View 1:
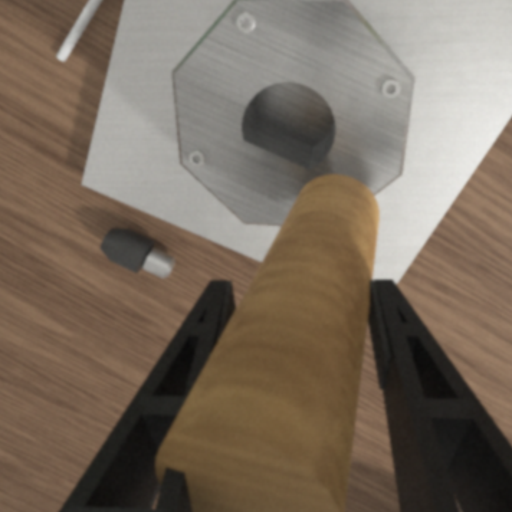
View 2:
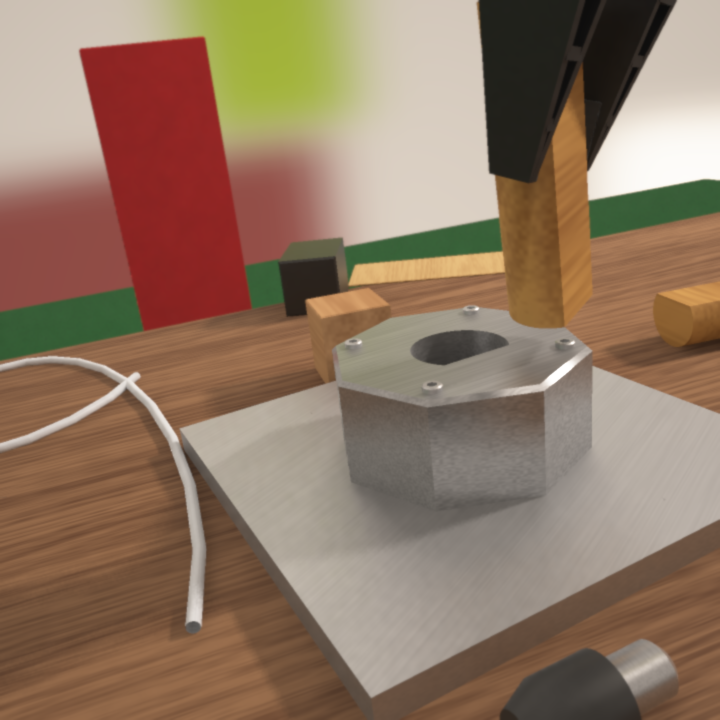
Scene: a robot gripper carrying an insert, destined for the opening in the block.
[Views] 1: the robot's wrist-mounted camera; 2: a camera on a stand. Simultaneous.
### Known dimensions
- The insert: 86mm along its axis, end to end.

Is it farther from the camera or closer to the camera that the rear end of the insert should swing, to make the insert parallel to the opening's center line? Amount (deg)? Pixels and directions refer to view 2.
8 degrees farther
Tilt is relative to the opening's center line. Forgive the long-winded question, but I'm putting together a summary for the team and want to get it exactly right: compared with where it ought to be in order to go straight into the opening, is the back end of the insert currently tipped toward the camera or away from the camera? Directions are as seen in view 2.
Toward
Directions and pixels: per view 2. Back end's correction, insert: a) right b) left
a
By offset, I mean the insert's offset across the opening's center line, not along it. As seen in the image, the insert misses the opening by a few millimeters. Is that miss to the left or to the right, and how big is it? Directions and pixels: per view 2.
To the right, 28.8 mm
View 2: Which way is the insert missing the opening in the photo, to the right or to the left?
It's missing it to the right.
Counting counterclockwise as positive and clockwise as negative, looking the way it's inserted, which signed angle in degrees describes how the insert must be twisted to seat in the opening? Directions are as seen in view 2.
-25°
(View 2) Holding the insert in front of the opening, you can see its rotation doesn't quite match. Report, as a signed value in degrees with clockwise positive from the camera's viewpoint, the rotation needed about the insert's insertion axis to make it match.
+25 degrees
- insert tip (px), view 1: [336, 213]
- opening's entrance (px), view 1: [288, 130]
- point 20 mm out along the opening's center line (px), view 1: [280, 149]
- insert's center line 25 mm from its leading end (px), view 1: [322, 255]
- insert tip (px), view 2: [554, 307]
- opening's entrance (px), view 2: [459, 346]
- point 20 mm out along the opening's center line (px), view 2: [454, 284]
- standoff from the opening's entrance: 10.1 mm
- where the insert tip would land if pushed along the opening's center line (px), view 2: [554, 339]
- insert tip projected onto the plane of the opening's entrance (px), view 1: [336, 199]
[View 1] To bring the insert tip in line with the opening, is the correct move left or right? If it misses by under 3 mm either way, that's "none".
left
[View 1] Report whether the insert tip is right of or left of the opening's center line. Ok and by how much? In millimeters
18.8 mm right
